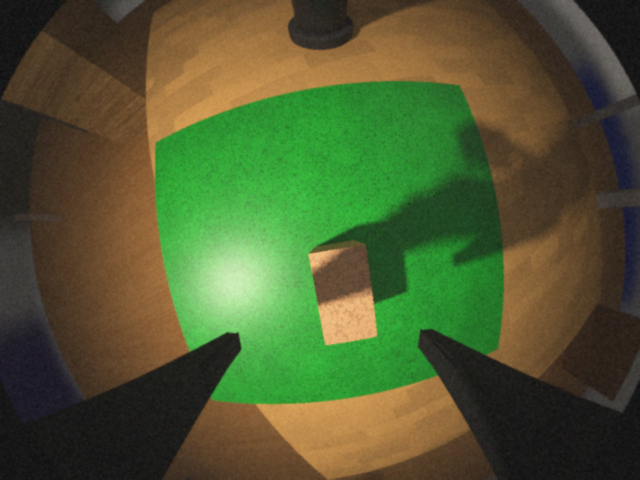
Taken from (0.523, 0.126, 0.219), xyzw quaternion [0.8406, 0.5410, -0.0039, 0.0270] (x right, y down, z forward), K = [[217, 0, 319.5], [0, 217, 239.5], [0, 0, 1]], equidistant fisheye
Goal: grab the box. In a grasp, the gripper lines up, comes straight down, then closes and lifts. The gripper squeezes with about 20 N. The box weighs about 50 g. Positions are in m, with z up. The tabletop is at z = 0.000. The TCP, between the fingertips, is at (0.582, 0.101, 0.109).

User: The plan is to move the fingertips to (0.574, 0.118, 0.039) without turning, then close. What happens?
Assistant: It's held firmly, and lifts cleanly.

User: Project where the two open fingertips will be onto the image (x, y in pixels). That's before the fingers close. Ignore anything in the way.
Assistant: (282, 289) and (403, 286)
